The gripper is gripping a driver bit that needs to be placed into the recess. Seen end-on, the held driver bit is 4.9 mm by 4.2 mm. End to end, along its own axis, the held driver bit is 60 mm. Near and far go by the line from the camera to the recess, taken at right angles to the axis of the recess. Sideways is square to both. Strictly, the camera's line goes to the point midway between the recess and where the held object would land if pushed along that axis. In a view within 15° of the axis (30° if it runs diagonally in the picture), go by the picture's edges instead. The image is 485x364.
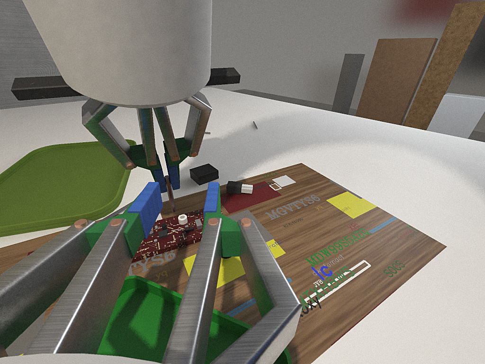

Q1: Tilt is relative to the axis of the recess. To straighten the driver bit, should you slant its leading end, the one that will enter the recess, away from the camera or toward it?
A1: toward
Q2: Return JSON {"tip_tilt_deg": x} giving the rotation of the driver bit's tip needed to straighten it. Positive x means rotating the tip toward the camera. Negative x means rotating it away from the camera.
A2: {"tip_tilt_deg": 20.4}
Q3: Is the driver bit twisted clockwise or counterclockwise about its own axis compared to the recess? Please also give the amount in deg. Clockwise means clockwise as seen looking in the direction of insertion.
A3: Can't tell exactly from this view: probably between 48.0° clockwise and 33.0° counterclockwise. I'd look again from closer, or from another side.
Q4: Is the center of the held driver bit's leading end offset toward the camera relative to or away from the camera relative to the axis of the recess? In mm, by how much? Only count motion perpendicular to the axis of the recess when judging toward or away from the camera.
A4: away, 9.7 mm
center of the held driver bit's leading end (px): (174, 210)
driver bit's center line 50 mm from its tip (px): (168, 183)
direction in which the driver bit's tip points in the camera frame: [-0.14, 0.62, 0.77]
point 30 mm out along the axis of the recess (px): (178, 195)
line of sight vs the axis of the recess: 49.8°
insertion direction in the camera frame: [-0.02, 0.85, 0.53]
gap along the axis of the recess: 3.6 mm
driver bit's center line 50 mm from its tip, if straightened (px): (166, 172)
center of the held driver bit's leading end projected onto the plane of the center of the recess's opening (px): (174, 213)
